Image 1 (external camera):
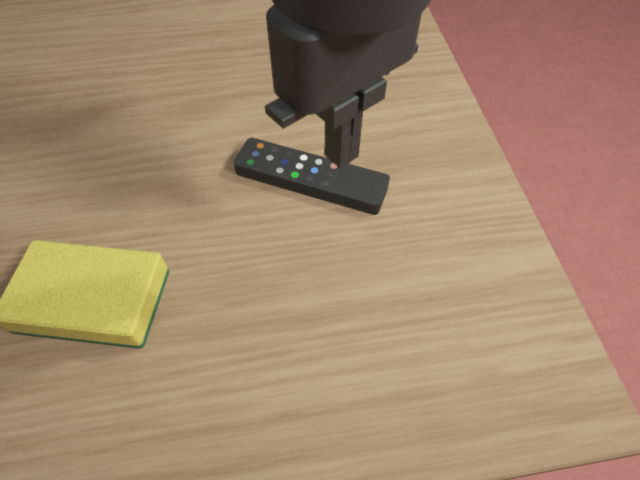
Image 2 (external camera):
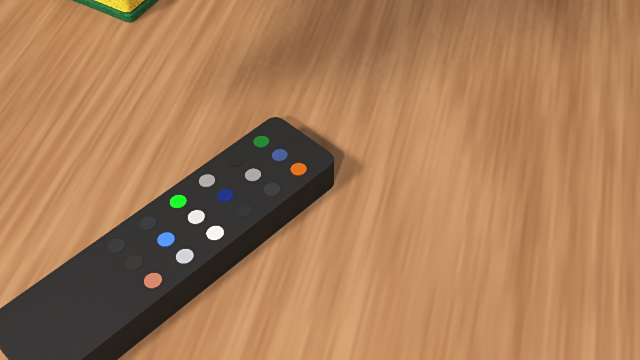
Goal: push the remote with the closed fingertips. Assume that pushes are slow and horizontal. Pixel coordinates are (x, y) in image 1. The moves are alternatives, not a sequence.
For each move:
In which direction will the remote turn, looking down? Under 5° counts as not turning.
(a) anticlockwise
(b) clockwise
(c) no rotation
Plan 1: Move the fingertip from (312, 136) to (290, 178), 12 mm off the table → a
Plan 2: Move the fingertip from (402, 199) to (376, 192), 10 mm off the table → c
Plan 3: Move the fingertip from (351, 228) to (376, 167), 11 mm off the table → a
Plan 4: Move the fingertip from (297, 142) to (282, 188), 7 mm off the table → a
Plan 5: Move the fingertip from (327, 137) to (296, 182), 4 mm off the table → a
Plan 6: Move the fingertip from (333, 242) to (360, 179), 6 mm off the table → a
